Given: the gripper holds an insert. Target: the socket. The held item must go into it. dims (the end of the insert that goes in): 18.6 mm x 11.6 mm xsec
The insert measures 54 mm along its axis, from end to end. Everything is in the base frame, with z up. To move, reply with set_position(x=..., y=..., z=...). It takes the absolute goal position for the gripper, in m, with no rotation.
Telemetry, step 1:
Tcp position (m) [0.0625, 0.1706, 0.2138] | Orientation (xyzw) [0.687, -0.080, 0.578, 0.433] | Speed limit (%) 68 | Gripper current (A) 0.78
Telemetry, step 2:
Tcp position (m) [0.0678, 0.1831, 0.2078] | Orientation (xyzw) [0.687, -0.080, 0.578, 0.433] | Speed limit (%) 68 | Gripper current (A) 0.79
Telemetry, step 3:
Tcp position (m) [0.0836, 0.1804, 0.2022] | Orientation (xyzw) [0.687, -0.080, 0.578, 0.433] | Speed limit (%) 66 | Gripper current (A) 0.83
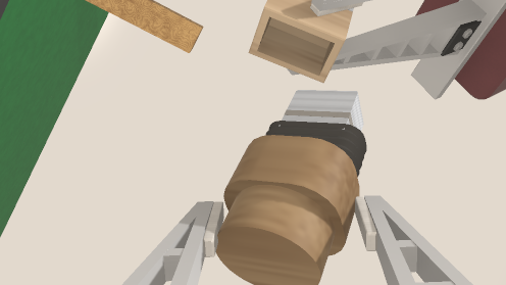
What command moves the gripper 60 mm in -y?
set_position(x=0.0836, y=0.1204, z=0.2022)
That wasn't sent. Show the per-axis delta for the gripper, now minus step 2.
[0.0158, -0.0027, -0.0056]
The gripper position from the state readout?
[0.0836, 0.1804, 0.2022]
